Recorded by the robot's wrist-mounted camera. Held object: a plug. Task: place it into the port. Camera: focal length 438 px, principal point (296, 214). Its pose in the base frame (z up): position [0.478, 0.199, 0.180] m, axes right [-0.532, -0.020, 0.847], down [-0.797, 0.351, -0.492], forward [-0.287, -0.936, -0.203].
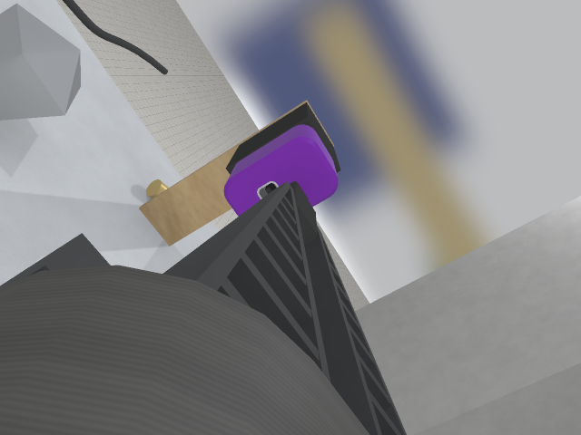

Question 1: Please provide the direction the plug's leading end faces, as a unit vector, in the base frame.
[0.02, -1.00, 0.00]

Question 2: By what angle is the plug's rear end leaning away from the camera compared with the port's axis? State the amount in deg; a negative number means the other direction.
0

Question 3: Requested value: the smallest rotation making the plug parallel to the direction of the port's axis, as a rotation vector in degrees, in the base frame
[0, 0, 0]

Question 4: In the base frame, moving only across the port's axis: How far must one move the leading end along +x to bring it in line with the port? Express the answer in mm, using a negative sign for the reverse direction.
3.4

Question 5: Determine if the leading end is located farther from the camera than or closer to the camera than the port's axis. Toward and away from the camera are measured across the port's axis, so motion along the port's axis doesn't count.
Closer

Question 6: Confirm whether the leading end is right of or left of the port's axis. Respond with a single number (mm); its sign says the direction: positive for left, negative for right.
-9.6

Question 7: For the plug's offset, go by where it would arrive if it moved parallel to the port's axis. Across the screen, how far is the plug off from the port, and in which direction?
9.6 mm to the right
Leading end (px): (295, 194)
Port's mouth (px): (272, 197)
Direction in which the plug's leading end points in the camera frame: [0.01, -0.37, 0.93]
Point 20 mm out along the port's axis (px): (269, 214)
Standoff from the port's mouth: 3.2 mm
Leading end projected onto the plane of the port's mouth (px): (295, 192)
